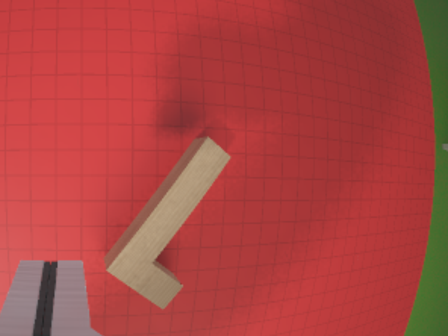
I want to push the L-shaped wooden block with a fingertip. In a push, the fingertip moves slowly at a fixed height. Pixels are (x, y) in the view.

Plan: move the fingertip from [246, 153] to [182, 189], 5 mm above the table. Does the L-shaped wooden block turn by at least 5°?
Yes.
